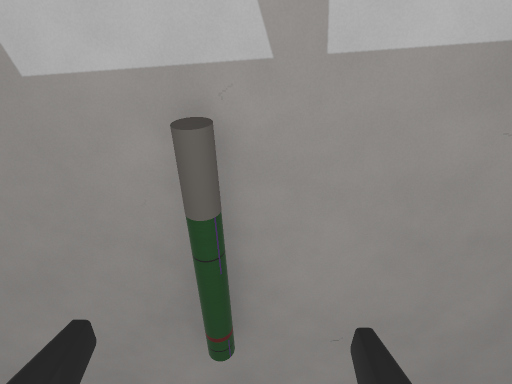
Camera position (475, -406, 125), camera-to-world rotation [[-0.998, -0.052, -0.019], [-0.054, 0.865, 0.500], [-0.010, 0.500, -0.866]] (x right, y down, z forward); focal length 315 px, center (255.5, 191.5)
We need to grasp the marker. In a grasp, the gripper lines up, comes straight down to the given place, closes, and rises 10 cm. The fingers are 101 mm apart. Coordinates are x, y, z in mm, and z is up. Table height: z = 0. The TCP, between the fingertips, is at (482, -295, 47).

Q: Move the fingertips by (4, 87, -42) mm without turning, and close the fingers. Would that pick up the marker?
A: No.

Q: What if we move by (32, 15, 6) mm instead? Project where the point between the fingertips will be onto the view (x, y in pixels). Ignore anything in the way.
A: (141, 368)

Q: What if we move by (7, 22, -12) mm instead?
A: (210, 340)

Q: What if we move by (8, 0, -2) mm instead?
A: (204, 330)

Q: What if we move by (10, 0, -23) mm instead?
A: (206, 288)

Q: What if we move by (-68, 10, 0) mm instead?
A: (389, 357)

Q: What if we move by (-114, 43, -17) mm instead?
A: (449, 369)

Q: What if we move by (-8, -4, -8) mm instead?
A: (245, 310)

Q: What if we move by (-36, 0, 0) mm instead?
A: (314, 338)
